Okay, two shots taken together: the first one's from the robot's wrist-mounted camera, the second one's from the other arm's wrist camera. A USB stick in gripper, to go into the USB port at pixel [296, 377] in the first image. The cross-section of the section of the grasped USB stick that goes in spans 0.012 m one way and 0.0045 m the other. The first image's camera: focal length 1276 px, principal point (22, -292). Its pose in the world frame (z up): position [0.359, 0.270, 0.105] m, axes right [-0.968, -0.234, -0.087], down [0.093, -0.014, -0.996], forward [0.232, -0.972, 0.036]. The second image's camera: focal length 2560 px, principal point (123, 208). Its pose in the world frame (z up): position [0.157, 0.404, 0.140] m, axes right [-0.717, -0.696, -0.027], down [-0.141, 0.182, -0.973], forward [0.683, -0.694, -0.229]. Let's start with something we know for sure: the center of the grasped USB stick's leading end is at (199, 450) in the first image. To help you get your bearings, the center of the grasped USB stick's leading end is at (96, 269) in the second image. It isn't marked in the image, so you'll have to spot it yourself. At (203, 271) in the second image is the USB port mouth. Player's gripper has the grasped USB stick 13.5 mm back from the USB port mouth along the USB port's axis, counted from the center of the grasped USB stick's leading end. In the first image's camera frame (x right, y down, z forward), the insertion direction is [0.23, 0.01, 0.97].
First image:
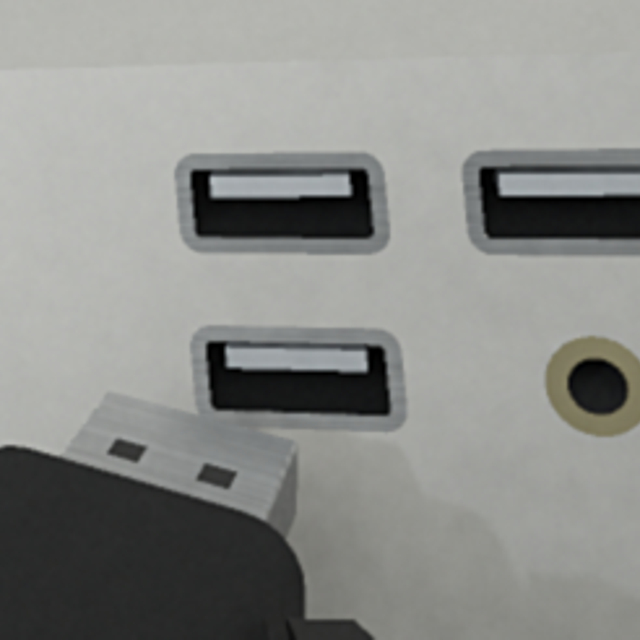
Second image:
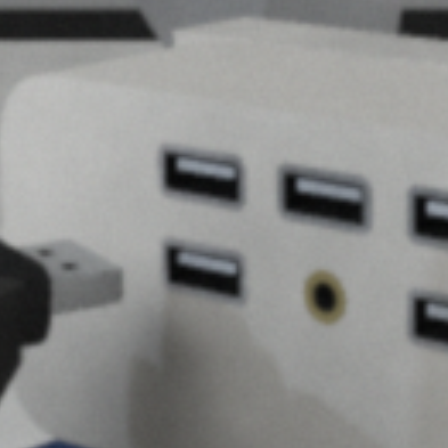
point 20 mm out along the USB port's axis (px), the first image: (287, 559)
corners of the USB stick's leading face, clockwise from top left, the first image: (107, 388), (299, 439), (297, 516), (105, 460)
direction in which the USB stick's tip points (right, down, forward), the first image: [0.42, 0.01, 0.91]
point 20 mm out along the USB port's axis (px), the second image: (89, 305)
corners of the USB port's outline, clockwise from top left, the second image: (166, 244), (240, 260), (241, 298), (167, 282)
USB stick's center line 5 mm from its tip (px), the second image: (61, 276)
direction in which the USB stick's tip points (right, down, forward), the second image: [0.82, -0.14, 0.55]
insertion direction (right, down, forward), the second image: [0.70, -0.18, 0.69]
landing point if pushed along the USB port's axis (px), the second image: (172, 248)
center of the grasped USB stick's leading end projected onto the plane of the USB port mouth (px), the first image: (218, 344)
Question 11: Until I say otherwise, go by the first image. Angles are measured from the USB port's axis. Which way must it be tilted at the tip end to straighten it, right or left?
left
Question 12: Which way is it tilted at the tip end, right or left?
right
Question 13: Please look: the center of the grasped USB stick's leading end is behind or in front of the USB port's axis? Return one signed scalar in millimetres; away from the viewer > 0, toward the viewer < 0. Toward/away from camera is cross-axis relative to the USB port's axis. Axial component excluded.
-1.0
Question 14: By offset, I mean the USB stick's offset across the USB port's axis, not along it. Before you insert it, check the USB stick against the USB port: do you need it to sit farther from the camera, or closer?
Farther
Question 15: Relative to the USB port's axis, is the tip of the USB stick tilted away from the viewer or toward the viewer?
toward
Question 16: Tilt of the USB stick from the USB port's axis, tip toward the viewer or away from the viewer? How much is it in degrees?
toward, 2°
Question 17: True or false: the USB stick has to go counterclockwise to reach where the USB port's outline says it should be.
True.
